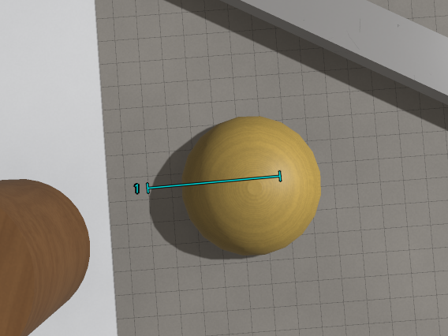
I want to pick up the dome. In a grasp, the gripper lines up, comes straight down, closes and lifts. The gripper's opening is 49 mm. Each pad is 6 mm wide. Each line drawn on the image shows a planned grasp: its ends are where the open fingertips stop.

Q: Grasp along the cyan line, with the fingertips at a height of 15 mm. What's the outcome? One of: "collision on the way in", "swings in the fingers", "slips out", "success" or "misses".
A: collision on the way in
